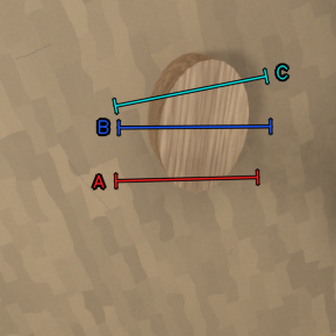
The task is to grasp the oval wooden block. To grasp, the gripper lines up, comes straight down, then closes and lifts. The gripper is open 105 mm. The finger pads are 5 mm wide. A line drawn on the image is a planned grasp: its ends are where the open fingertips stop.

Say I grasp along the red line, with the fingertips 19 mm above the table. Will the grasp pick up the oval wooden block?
No
